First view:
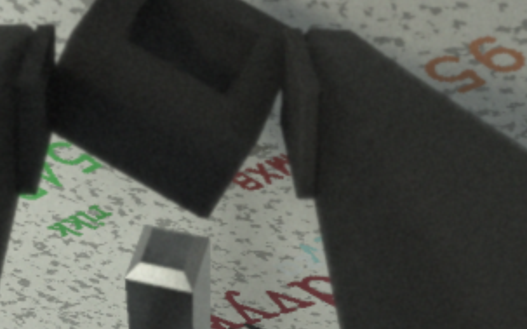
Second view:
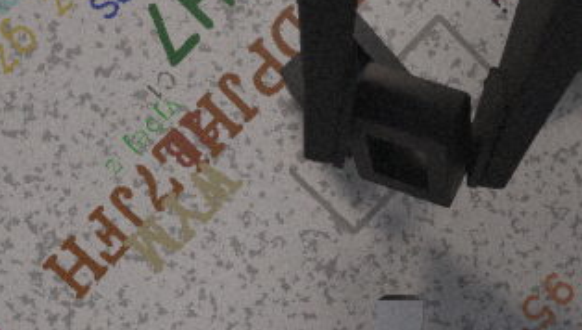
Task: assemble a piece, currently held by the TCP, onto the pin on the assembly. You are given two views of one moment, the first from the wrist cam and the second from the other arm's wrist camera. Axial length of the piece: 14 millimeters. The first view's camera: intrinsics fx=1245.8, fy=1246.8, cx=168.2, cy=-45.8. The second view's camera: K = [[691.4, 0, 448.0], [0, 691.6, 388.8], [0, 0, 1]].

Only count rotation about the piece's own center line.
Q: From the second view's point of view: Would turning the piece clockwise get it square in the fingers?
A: yes
